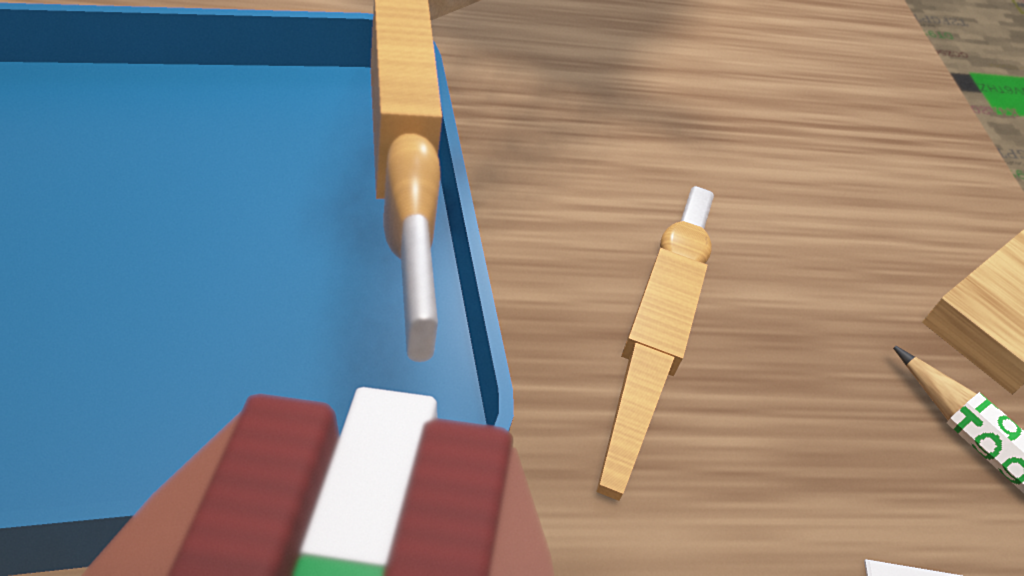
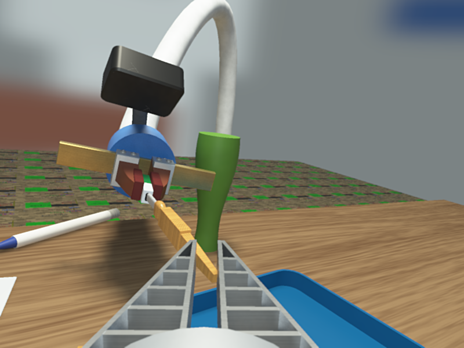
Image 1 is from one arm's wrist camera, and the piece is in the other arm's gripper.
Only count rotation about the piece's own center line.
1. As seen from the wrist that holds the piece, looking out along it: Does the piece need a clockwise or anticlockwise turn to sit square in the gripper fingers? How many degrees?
9 degrees anticlockwise
